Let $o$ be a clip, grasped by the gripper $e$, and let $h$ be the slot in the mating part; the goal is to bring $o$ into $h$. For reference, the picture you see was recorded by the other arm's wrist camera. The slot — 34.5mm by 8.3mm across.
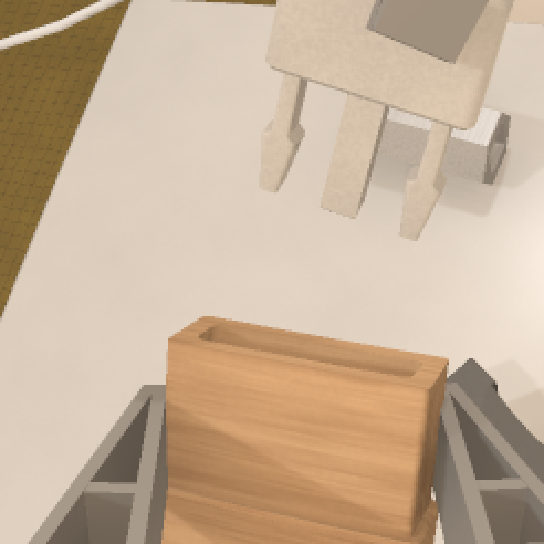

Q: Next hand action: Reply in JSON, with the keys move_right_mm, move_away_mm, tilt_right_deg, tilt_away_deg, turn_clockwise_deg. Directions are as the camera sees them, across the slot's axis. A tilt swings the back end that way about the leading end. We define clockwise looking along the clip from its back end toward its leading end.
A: {"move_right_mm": -3.4, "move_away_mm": -33.1, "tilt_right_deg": -8, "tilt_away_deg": 21, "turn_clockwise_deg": 4}
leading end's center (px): (341,205)
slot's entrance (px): (308,350)
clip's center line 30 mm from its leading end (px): (380,56)
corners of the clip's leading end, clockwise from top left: (270,171), (424,223), (416,241), (258,187)
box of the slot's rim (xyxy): [194, 324, 424, 378]
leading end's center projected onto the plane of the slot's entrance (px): (334,292)
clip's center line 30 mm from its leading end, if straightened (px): (355,37)
